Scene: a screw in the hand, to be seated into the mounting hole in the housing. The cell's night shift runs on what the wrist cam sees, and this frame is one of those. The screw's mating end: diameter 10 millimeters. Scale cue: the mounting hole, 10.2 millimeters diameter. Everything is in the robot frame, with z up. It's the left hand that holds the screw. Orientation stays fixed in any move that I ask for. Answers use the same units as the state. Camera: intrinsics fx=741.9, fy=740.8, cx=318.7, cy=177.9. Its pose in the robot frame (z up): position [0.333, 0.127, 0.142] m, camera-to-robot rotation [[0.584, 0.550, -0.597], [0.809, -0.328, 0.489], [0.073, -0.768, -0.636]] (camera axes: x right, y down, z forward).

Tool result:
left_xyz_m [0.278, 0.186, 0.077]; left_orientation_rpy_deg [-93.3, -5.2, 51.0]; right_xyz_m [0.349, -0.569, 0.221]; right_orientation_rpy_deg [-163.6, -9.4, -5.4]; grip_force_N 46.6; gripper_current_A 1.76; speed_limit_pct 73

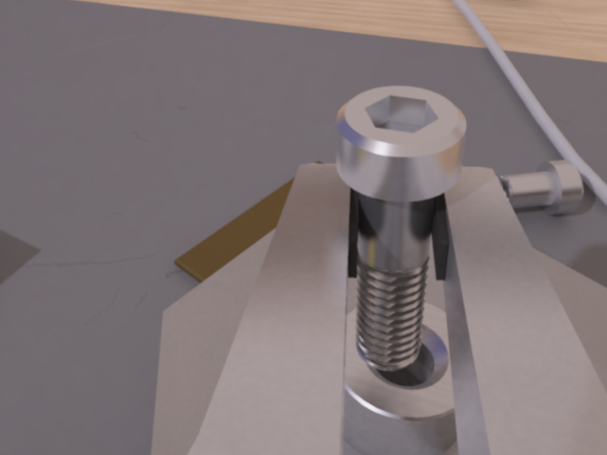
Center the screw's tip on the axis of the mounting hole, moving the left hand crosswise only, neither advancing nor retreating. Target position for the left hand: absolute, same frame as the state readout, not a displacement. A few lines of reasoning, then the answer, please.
Now at [0.278, 0.186, 0.077]
Move by [-0.002, 0.007, 0.000]
x: 0.278 - 0.002 = 0.276
y: 0.186 + 0.007 = 0.193
z: 0.077 + 0.000 = 0.077
So: [0.276, 0.193, 0.077]
